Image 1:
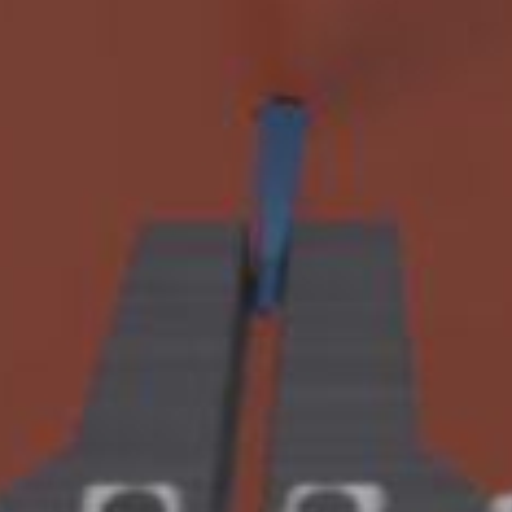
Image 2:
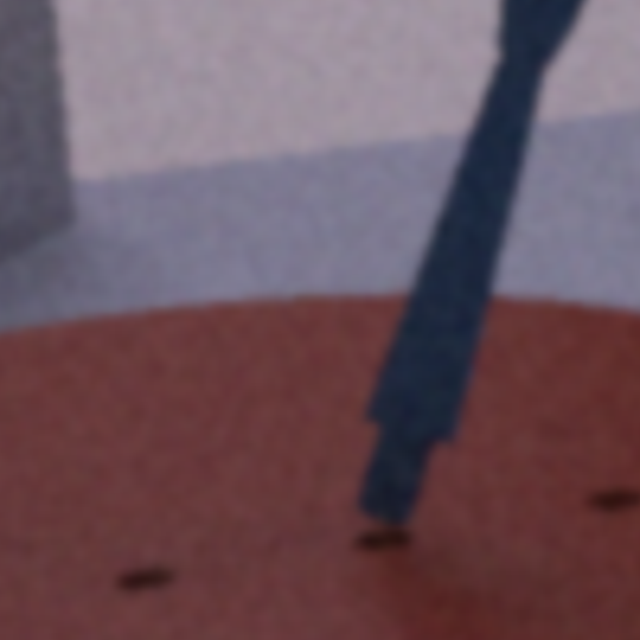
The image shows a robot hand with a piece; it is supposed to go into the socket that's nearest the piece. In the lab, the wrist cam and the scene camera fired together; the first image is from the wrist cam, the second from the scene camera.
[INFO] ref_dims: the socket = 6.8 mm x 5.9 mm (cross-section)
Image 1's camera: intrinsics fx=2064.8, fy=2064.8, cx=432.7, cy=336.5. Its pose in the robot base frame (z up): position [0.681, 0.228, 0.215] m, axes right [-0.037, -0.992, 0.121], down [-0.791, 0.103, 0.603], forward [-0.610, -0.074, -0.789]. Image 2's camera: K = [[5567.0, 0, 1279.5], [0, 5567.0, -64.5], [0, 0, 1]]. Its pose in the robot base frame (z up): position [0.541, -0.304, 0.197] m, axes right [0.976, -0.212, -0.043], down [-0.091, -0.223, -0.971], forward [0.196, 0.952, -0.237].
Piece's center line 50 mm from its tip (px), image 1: (272, 229)
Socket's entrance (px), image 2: (383, 539)
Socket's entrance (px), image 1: (282, 119)
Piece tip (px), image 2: (382, 516)
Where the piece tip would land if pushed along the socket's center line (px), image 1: (279, 118)
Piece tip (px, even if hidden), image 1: (280, 129)
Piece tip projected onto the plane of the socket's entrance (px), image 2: (384, 538)
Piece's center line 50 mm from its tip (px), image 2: (530, 39)
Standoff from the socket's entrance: 2.3 mm
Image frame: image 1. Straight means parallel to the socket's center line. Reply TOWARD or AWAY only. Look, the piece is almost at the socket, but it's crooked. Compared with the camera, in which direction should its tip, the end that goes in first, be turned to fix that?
TOWARD
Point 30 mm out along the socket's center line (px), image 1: (300, 271)
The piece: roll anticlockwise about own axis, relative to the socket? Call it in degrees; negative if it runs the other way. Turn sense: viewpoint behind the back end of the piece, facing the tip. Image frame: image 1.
-21
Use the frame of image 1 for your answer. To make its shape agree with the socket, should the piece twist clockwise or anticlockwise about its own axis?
Anticlockwise
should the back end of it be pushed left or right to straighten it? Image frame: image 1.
right
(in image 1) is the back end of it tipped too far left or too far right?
left
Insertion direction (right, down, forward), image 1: [-0.12, -0.60, 0.79]
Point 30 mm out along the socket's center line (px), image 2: (358, 248)
